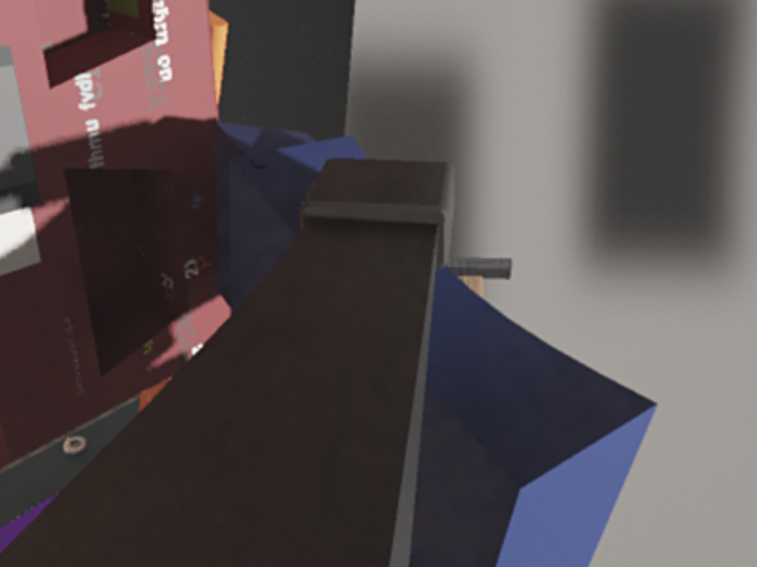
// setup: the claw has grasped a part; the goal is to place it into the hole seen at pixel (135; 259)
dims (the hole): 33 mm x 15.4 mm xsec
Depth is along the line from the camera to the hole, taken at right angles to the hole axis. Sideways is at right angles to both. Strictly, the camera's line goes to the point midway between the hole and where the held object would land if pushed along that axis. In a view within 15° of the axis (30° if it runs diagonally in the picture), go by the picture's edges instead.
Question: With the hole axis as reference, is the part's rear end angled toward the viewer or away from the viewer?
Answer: Toward
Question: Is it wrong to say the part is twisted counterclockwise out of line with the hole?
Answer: No
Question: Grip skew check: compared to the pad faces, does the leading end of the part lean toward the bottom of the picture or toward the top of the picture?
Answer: Up
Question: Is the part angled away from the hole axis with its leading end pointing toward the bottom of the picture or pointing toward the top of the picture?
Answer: Up
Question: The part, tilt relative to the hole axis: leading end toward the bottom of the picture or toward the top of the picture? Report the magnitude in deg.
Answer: Up, 19.0°
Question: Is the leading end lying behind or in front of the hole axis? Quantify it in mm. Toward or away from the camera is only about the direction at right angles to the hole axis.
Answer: Behind, 10.7 mm
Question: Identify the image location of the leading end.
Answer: (258, 199)
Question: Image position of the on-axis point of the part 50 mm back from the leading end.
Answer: (439, 409)
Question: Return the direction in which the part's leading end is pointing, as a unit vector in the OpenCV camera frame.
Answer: [-0.63, -0.50, 0.60]
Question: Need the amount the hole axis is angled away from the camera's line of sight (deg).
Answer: 38.3°
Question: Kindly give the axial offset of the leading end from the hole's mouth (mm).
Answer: 5.8 mm
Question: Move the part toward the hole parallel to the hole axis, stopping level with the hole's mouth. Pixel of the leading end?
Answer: (233, 190)
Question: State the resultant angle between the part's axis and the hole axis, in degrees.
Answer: 19.8°
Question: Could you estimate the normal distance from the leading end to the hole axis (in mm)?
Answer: 18.9 mm
